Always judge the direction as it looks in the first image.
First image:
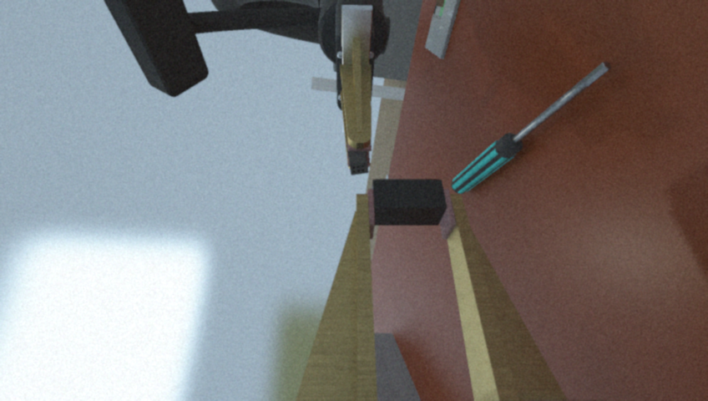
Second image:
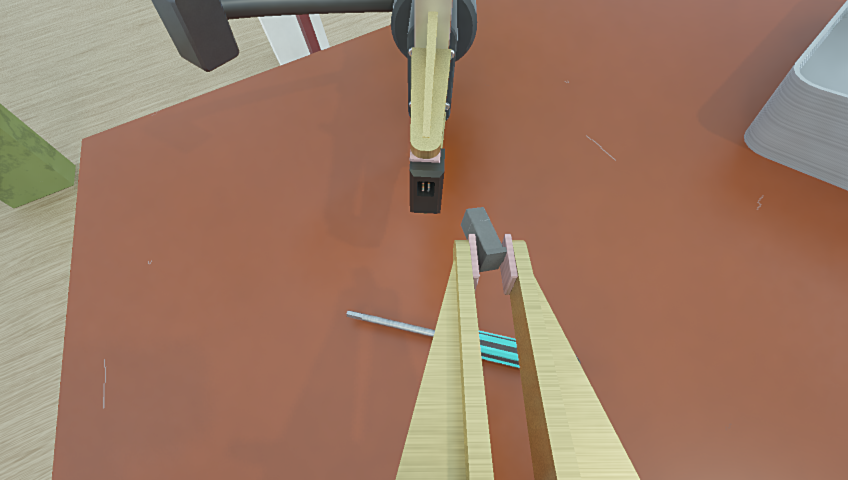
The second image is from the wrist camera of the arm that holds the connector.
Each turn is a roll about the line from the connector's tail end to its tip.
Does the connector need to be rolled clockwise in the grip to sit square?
Yes
